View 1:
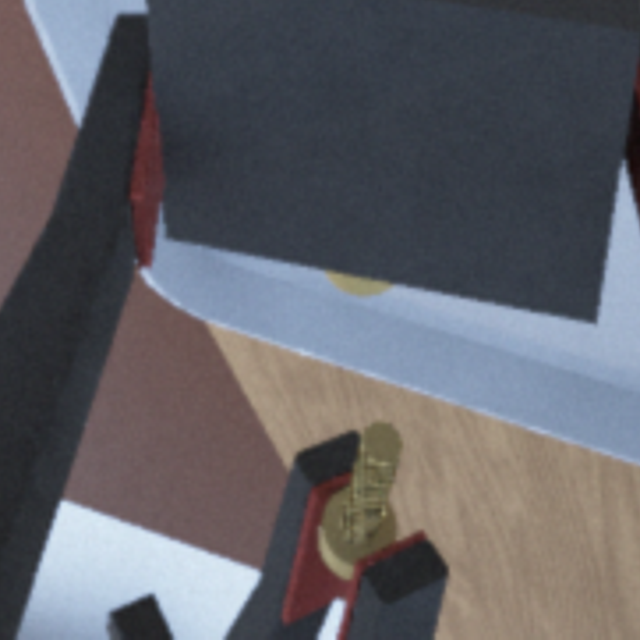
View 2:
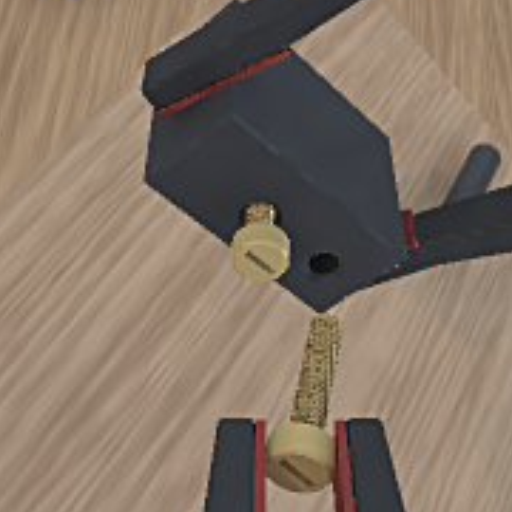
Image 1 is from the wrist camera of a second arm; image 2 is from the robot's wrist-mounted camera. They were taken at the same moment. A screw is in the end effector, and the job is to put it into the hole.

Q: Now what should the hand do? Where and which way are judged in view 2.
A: Tilt the screw's tail end 11° right, pivoting on its leading end. Move the screw 15.4 mm to the far side. Then slide it straight in.
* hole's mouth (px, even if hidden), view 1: (515, 220)
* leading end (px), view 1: (381, 442)
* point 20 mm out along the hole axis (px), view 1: (502, 344)
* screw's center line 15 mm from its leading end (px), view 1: (366, 499)
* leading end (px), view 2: (327, 324)
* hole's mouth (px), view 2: (324, 267)
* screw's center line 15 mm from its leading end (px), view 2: (311, 401)
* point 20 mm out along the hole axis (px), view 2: (329, 350)
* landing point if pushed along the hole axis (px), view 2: (319, 202)
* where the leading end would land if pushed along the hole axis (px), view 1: (388, 268)
